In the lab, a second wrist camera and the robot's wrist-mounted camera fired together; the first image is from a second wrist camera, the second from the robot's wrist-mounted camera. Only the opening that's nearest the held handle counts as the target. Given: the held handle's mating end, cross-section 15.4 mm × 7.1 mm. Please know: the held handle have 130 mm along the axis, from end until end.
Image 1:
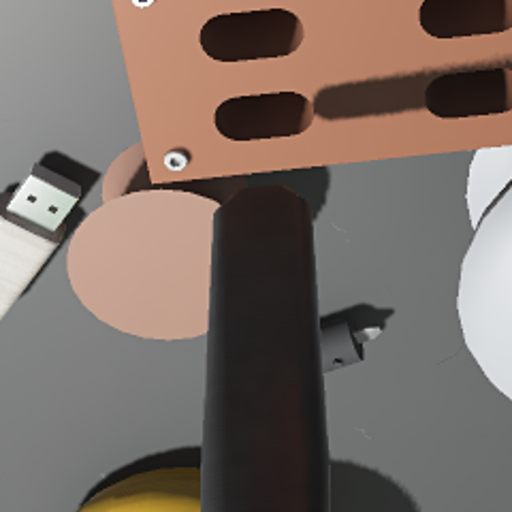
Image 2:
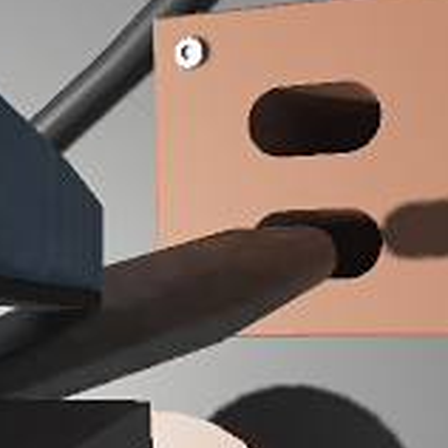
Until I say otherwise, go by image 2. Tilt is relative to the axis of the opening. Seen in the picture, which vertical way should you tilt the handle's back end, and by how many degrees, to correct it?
Up, 7°

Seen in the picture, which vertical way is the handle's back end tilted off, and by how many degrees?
Down, 7°

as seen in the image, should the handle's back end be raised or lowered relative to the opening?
it should be raised.

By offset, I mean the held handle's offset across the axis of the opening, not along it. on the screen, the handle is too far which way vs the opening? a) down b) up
a

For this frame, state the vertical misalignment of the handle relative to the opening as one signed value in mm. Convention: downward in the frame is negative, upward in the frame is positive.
-1.8 mm

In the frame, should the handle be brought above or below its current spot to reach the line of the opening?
Above
